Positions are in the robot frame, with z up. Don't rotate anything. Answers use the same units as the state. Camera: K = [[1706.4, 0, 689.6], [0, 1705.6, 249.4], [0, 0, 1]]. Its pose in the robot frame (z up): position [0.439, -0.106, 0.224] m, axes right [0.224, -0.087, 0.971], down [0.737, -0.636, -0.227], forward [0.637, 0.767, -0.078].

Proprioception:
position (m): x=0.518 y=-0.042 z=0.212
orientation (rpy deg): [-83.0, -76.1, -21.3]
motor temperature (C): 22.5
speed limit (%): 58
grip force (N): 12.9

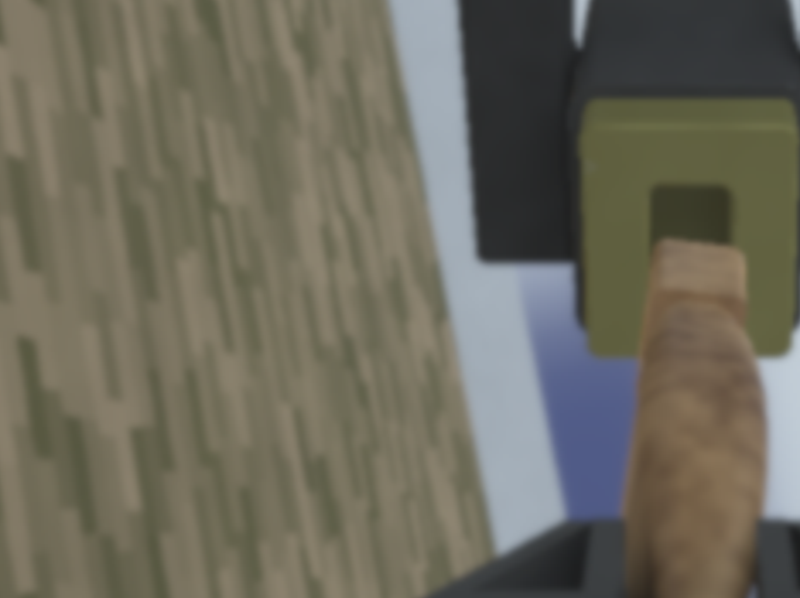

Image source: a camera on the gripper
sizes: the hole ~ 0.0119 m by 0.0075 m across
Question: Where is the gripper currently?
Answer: x=0.518 y=-0.042 z=0.212

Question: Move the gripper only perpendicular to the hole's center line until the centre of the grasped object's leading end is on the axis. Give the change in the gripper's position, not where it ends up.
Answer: x=0.006 y=-0.001 z=-0.002
